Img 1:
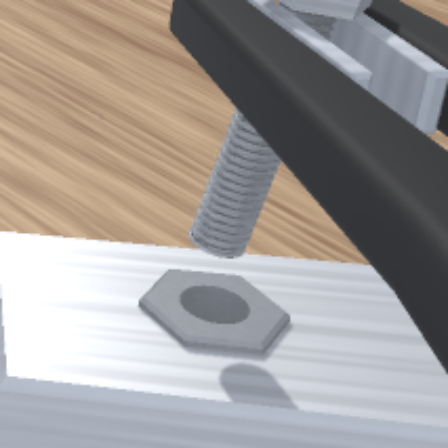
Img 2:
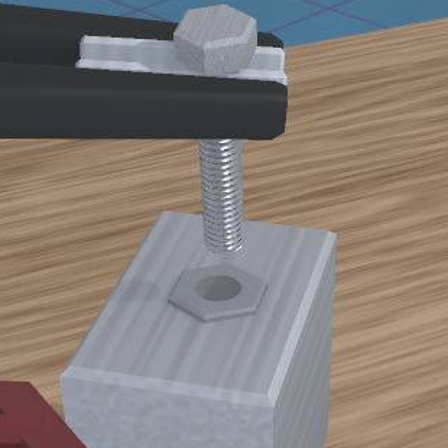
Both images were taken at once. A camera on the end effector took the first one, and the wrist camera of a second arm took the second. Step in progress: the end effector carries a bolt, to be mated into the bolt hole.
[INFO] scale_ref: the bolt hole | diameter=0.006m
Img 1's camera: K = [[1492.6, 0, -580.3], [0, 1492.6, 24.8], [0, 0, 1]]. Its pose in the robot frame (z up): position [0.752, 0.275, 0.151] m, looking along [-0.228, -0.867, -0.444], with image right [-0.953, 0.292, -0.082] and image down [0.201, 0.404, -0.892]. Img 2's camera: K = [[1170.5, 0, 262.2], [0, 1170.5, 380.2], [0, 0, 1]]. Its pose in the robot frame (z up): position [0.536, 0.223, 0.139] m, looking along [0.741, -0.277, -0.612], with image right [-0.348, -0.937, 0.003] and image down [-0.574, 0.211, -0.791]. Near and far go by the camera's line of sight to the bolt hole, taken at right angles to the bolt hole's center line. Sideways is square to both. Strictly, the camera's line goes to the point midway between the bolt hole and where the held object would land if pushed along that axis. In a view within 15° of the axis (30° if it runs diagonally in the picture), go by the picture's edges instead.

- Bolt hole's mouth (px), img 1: x=214, y=304
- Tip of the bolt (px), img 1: x=215, y=243
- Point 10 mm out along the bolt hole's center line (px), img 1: x=231, y=216
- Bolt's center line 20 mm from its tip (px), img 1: x=288, y=56
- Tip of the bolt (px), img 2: x=224, y=242
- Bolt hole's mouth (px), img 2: x=218, y=287
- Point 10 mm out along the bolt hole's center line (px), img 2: x=216, y=217
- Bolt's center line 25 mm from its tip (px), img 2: x=216, y=60
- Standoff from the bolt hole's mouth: 6.3 mm
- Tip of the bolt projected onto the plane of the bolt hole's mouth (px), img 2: x=225, y=285
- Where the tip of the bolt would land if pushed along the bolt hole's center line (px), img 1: x=205, y=298

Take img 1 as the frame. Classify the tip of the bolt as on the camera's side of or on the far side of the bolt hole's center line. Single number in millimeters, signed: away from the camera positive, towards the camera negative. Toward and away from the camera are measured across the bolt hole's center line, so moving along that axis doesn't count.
0.6
